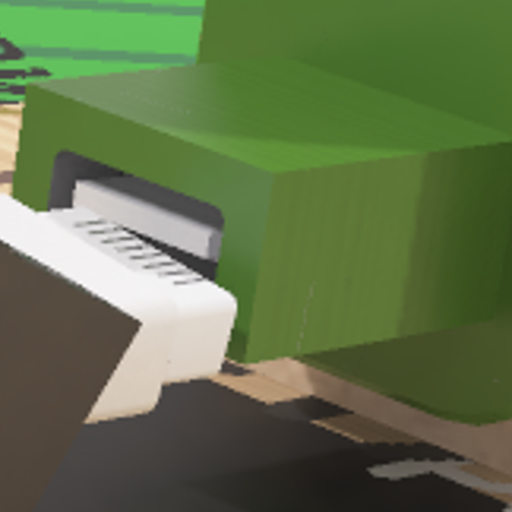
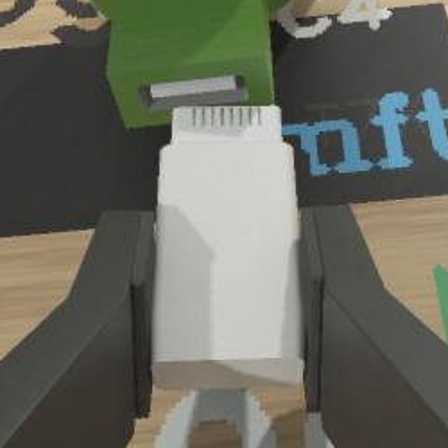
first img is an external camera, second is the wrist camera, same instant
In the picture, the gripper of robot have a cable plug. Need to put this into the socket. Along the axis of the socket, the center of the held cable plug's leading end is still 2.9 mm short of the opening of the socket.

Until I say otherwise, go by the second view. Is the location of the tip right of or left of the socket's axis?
right
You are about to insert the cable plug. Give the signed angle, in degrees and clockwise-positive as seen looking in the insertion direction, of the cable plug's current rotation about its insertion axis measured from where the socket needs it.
+8°
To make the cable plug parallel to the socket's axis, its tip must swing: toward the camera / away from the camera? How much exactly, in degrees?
0°
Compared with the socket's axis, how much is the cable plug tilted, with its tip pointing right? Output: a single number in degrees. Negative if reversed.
+1
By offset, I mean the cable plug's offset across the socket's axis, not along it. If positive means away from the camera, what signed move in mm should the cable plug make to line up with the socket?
-3 mm
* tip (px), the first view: (148, 290)
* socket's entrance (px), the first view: (133, 221)
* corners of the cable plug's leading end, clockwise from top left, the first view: (79, 202), (242, 299), (219, 380), (58, 281)
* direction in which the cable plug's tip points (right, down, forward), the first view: [0.67, -0.06, 0.74]
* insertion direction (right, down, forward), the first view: [0.66, -0.06, 0.75]
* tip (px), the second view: (226, 117)
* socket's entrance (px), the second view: (193, 93)
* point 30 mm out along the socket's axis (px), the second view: (190, 266)
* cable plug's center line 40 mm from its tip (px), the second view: (228, 370)
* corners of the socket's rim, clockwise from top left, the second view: (135, 86), (243, 74), (248, 100), (144, 111)
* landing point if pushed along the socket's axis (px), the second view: (226, 103)
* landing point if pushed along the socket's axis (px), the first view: (174, 286)
